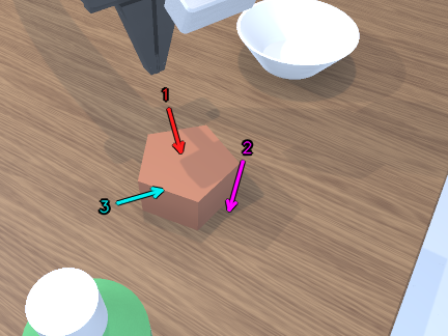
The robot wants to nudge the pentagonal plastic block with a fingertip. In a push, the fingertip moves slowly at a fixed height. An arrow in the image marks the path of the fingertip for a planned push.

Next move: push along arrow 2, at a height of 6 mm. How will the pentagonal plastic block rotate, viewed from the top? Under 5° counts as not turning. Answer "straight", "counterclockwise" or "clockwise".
clockwise
